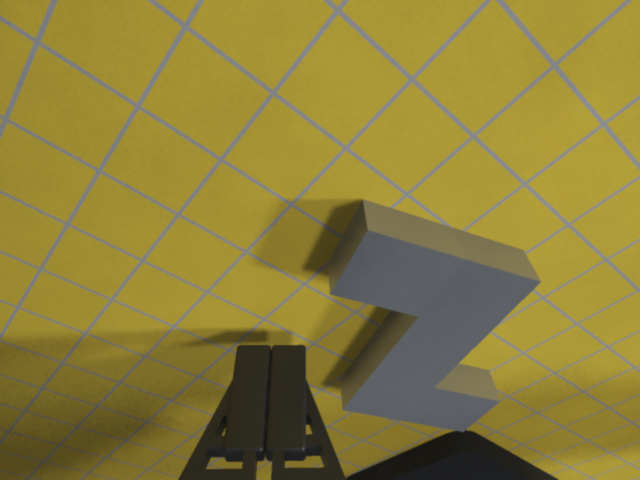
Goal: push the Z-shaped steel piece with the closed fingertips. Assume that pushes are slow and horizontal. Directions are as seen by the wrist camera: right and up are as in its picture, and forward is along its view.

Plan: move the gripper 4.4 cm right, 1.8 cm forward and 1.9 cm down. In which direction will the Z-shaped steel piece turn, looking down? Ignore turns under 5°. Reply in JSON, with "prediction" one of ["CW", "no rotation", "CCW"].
{"prediction": "CCW"}

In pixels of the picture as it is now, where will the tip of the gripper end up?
(401, 392)

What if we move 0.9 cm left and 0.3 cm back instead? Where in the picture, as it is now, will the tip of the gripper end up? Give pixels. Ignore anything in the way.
(240, 354)

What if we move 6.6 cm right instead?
(484, 351)

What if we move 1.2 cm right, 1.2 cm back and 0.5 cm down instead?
(308, 378)

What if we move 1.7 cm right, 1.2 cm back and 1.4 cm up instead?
(327, 311)
